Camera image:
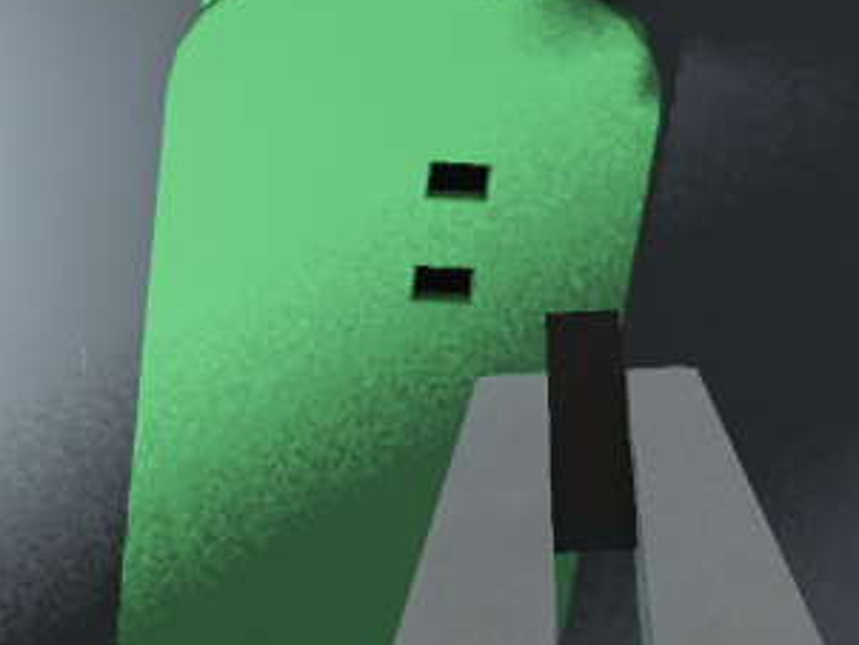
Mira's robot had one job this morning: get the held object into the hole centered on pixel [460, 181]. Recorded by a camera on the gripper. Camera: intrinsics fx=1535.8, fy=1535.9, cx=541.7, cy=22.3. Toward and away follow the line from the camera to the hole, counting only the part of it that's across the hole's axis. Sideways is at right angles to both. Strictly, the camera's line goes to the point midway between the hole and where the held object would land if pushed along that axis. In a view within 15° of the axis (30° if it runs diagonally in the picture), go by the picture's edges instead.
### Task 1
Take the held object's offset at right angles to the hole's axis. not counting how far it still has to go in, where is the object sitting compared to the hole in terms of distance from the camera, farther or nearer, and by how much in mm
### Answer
farther, 3.1 mm
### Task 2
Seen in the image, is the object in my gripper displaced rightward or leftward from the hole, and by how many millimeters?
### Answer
Rightward, 5.3 mm
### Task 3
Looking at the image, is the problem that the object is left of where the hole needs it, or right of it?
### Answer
It's right of it.
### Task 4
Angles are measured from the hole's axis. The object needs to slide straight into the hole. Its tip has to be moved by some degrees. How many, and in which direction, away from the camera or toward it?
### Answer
12 degrees, away from the camera.
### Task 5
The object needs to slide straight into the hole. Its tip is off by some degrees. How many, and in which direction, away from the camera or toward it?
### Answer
12 degrees, toward the camera.
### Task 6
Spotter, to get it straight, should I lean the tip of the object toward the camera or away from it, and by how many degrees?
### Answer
Away from the camera, 12°
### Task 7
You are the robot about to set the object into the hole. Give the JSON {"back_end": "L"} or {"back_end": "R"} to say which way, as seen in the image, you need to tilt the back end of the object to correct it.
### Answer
{"back_end": "R"}
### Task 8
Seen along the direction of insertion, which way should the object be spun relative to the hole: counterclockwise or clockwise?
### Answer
It should be spun clockwise.
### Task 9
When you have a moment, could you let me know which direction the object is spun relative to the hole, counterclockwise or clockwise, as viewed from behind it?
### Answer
Counterclockwise
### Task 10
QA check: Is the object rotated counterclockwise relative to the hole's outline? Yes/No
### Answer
Yes
